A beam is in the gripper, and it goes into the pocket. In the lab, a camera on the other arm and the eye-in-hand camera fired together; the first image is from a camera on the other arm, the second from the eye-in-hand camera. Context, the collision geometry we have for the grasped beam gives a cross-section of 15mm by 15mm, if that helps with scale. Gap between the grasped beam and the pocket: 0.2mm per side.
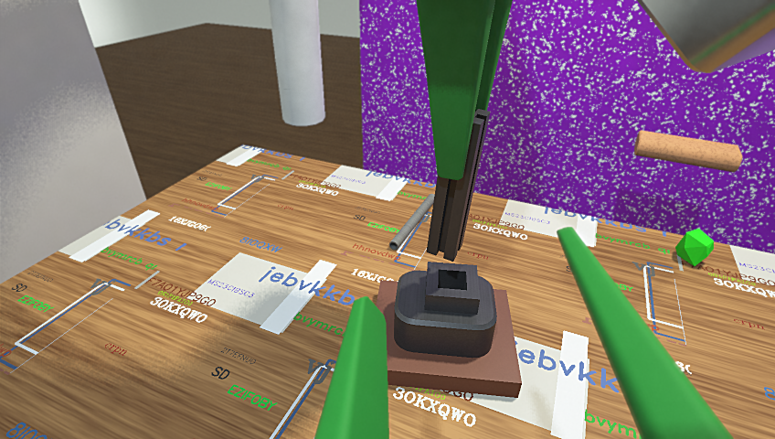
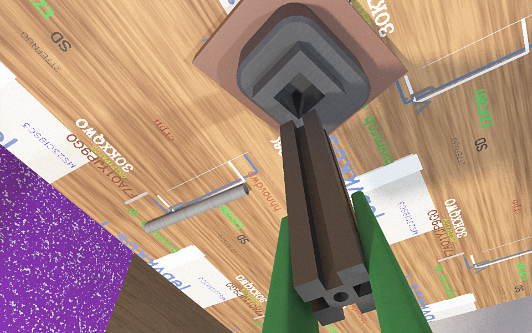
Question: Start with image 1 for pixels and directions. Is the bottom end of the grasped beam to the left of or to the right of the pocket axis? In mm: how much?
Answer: Left, 5.9 mm
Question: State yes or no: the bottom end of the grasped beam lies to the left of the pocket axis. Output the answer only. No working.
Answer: Yes
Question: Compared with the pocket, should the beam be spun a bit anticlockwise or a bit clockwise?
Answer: anticlockwise
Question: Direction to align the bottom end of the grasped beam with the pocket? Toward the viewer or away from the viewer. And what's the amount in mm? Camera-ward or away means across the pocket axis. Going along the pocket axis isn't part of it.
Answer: Toward, 3.5 mm
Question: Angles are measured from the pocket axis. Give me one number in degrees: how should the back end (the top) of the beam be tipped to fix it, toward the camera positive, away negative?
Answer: -4°
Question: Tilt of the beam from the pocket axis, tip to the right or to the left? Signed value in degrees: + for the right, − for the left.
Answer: -4
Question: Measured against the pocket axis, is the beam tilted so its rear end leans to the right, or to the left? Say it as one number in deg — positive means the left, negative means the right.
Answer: -4
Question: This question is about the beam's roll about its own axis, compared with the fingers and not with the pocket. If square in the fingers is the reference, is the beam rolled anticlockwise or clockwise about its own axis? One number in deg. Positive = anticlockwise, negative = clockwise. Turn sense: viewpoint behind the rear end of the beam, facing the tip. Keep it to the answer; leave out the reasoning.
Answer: 0
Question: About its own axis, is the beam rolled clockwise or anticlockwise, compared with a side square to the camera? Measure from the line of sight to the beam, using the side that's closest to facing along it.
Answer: Clockwise
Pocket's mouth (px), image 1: [452, 279]
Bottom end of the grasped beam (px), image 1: [444, 248]
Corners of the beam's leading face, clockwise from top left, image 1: [436, 236], [462, 245], [453, 261], [426, 252]
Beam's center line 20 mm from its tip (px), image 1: [449, 219]
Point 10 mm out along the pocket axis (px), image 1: [454, 265]
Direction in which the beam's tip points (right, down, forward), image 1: [-0.05, 0.79, 0.61]
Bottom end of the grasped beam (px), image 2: [305, 132]
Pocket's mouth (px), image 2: [299, 96]
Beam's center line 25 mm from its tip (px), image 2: [312, 166]
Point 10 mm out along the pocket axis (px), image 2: [301, 108]
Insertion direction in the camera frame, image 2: [0.00, -0.61, 0.79]
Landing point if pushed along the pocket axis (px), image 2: [301, 111]
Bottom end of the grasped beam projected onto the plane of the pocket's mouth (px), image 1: [442, 274]
